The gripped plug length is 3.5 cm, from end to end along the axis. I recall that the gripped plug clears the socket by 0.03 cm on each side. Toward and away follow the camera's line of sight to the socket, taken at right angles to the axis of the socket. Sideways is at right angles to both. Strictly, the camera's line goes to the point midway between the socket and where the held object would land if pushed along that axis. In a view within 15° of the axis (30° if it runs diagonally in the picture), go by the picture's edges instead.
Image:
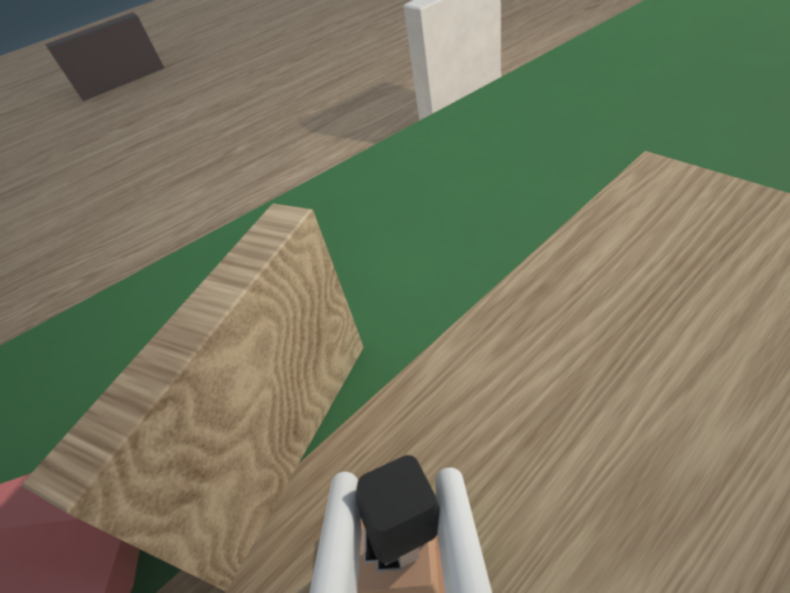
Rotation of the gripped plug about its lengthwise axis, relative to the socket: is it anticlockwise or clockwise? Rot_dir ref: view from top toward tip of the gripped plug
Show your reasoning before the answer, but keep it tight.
Across its tip, its midline runs from (380, 552) to (420, 531)
Matched to the socket, that would run from (378, 542) to (423, 540)
So it's rolled about 23° anticlockwise
So: Anticlockwise
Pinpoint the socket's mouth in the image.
(388, 543)
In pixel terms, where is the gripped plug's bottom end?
(400, 541)
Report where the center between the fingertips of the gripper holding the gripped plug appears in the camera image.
(397, 502)
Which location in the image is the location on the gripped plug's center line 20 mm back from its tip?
(398, 515)
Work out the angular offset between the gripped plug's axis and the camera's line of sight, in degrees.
16°
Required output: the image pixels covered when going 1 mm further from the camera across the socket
4.0
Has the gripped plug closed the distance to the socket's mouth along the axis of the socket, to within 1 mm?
Yes
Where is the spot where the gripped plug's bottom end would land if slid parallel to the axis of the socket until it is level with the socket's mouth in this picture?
(401, 542)
